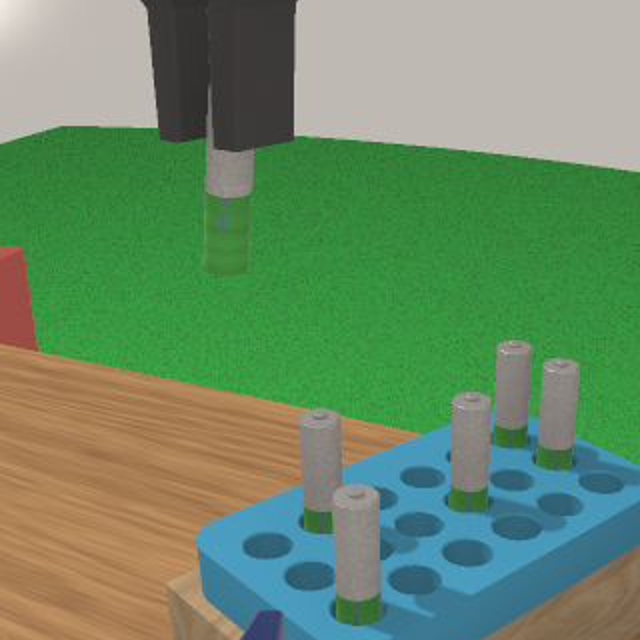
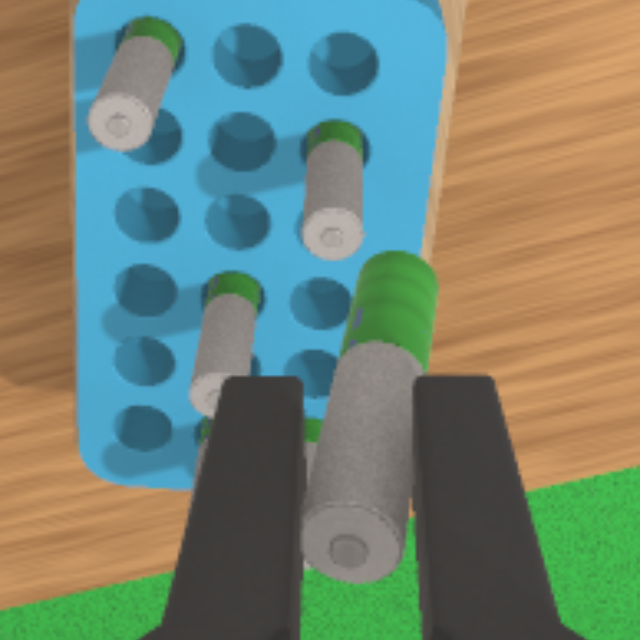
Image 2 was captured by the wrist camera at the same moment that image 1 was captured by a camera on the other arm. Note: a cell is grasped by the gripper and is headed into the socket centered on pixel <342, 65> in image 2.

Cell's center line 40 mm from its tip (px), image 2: x=355, y=514
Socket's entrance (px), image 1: x=268, y=544
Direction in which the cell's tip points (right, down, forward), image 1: [-0.10, 0.81, 0.58]
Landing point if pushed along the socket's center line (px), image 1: x=246, y=535
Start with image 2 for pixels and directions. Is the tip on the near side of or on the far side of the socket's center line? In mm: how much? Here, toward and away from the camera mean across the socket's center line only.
Near side, 0.9 mm
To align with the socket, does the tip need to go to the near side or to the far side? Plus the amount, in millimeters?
Far side, 0.9 mm
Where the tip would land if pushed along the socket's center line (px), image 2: x=383, y=60
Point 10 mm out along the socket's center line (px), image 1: x=265, y=511
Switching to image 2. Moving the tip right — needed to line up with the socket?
No
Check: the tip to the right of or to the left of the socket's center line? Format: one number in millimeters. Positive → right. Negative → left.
7.6
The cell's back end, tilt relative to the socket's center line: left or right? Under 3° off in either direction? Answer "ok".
Left
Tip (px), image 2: x=398, y=283
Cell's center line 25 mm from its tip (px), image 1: x=229, y=165
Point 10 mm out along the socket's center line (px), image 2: x=342, y=88
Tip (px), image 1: x=226, y=268
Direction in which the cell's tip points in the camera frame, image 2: [0.15, -0.41, 0.90]
